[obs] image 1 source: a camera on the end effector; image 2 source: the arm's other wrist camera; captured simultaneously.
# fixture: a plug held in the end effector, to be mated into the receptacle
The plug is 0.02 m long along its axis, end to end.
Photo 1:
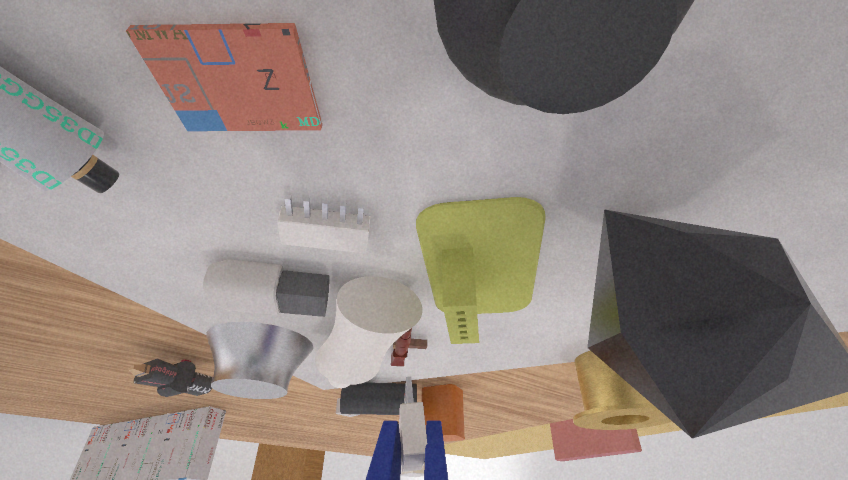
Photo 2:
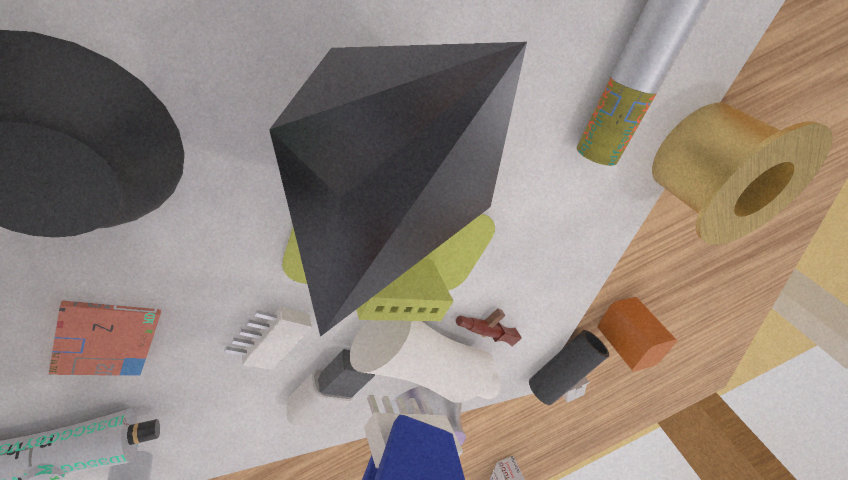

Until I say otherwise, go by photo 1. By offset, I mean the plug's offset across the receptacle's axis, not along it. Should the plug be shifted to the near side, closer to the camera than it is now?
No
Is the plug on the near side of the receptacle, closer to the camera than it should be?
Yes
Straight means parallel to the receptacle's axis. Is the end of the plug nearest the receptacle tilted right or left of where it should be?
left
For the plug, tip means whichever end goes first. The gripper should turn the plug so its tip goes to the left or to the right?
So the tip goes to the right.
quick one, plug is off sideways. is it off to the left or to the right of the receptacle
to the left
